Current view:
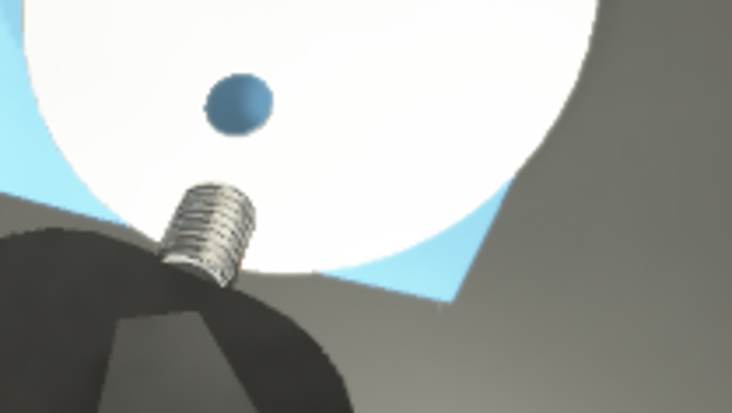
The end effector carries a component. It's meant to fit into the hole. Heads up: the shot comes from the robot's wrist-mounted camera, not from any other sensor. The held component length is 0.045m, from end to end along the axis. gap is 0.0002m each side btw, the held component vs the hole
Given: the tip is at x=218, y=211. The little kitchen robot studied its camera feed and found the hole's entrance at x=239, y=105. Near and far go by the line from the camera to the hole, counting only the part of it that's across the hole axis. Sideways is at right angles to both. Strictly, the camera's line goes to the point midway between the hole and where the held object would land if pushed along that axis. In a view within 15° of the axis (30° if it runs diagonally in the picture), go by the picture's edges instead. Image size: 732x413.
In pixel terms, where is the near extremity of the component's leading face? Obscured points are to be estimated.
x=208, y=178

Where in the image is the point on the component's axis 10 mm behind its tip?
x=196, y=264

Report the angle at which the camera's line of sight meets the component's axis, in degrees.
40°

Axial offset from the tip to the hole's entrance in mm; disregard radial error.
33.3 mm

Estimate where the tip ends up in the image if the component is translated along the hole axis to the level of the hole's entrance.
x=190, y=97

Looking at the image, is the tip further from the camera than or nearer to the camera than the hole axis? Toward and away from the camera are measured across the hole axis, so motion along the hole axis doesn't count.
Nearer

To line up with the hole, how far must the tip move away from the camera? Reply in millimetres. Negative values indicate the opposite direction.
3.7

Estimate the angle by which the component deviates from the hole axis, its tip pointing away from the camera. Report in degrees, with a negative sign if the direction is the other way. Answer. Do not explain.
-3

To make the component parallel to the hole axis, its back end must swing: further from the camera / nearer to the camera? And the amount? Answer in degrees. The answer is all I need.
Nearer, 3°

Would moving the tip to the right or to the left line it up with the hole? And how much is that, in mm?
Right, 6.4 mm

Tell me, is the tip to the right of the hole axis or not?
No

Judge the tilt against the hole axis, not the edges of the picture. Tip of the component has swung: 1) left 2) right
2
